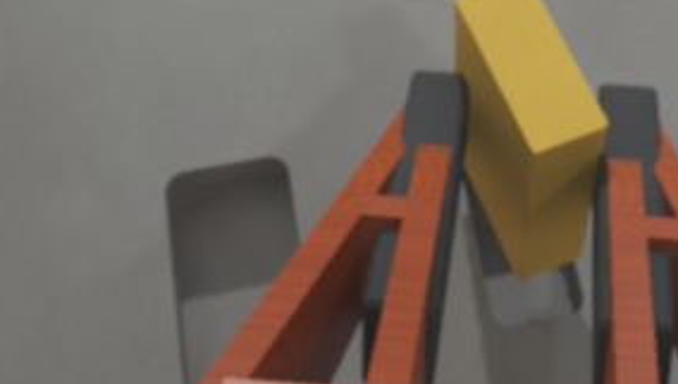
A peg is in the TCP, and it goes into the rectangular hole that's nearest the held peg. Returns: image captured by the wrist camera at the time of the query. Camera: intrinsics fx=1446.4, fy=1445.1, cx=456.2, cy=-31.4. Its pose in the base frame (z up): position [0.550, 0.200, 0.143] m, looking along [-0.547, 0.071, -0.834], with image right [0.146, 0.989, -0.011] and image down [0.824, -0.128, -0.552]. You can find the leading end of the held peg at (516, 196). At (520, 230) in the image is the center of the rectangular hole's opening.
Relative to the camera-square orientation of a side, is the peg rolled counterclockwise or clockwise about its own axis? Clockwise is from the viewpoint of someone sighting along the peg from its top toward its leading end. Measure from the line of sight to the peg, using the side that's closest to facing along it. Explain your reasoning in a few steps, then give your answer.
Across its leading end, its midline runs from (484, 208) to (547, 184)
Square to the camera, that would run from (481, 193) to (550, 200)
So it's rolled about 29° counterclockwise
Answer: Counterclockwise
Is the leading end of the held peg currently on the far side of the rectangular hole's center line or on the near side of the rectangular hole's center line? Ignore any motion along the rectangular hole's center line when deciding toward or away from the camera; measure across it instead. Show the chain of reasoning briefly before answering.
Leading end at (516, 196), rectangular hole at (520, 230)
Gap along the axis ≈ 4.2 mm
Pushed straight in, it lands at (515, 211)
Its miss has a component of 18.4 px to the far side
Scale that way ≈ 7.89 px/mm
Offset = 18.4 / 7.89 = 2.3 mm
Answer: Far side
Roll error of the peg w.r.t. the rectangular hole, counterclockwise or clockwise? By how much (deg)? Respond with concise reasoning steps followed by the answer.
Across its leading end, its midline runs from (484, 208) to (547, 184)
Matched to the rectangular hole, that would run from (482, 202) to (549, 190)
So it's rolled about 12° counterclockwise
Answer: 12° counterclockwise
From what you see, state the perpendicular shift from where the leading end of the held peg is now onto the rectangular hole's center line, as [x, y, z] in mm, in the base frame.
[2.4, 0.2, 0.0]
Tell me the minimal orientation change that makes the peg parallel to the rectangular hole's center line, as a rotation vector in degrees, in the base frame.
[1, 1, 0]
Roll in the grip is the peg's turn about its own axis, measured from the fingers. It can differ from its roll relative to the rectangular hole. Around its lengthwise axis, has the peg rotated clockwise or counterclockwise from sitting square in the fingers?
Counterclockwise
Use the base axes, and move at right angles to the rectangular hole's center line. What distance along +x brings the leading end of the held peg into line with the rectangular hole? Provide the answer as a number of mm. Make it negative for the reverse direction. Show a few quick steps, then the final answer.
Move right ≈ 0.7 mm, along [0.22, 0.97, 0.00]
Move to the far side ≈ -2.3 mm, along [-0.97, 0.22, 0.00]
x: 0.7 × 0.22 + -2.3 × -0.97 = 2.4 mm
Answer: 2.4
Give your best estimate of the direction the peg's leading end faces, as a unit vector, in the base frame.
[0.02, -0.02, -1.00]
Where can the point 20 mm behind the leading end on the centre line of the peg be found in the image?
(524, 111)
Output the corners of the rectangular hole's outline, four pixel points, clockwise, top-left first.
(457, 155), (543, 139), (587, 311), (495, 329)
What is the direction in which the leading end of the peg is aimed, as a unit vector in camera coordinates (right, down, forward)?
[-0.01, 0.57, 0.82]
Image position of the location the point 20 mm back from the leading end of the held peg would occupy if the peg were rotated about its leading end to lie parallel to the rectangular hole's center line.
(520, 115)
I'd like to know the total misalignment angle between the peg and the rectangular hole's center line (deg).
2
